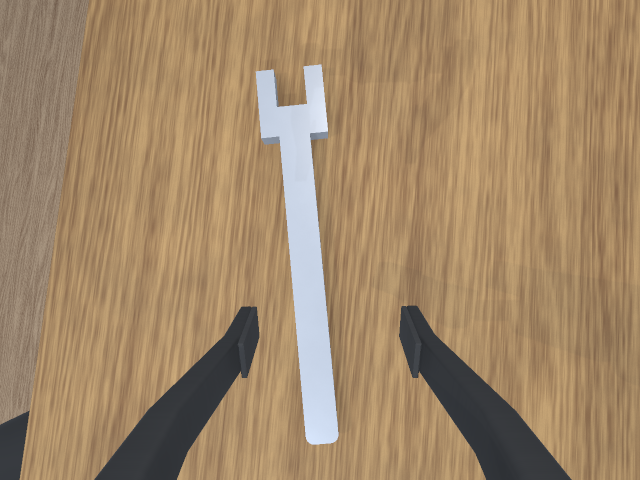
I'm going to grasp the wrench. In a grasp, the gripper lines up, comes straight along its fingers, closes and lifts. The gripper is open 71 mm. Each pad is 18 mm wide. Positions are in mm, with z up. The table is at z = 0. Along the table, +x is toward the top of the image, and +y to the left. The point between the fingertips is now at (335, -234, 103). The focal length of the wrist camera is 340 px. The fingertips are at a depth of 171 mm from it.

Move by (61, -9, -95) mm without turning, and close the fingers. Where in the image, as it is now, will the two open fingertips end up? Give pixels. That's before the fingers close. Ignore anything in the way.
(295, 225) and (385, 224)

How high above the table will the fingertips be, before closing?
7 mm

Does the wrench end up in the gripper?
No

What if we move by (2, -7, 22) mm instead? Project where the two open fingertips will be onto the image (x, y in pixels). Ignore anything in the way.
(264, 324) and (425, 323)

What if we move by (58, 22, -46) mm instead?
(240, 219) and (348, 218)
